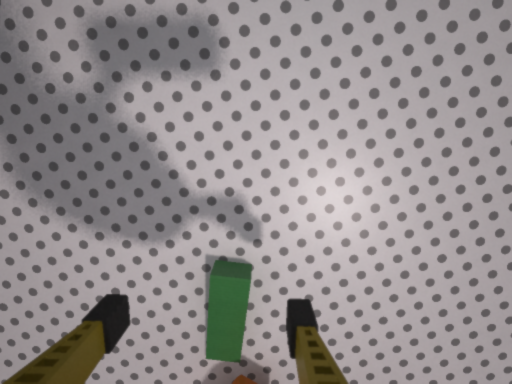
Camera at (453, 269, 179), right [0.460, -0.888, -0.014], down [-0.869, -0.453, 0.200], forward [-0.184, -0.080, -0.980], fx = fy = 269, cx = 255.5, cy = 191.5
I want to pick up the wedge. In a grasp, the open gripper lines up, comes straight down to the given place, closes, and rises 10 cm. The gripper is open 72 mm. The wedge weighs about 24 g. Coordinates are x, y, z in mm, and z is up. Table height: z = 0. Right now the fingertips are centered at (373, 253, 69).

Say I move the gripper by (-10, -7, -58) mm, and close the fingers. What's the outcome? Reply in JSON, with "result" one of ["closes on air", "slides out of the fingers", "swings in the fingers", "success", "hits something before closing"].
{"result": "success"}

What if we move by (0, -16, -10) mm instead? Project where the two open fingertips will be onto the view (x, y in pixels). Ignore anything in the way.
(168, 310) and (312, 314)

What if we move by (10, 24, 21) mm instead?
(51, 297) and (246, 302)

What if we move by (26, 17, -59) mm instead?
(164, 209) and (274, 212)

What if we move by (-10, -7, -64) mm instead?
(177, 268) and (279, 270)
